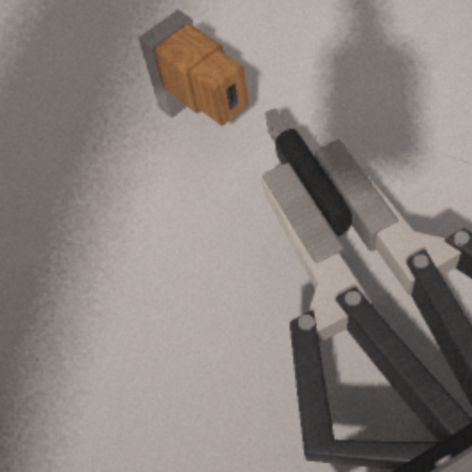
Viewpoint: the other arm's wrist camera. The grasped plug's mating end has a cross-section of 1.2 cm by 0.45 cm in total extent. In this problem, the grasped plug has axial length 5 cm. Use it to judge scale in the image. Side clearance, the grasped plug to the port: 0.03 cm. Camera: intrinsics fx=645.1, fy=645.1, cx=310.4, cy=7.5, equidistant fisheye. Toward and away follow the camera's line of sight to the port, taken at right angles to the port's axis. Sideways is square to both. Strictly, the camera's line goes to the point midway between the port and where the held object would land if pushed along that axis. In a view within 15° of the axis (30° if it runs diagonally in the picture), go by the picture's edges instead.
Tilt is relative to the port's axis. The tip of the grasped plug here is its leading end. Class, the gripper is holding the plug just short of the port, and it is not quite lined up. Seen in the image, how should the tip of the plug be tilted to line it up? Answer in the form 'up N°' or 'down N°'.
down 18.4°
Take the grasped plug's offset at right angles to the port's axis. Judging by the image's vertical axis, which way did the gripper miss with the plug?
Up
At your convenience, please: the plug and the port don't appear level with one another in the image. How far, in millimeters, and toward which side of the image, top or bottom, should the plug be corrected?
Toward the bottom, 1.3 mm
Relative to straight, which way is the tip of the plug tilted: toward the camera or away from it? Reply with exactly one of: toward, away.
away
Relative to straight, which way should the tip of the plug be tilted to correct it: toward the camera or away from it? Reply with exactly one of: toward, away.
toward
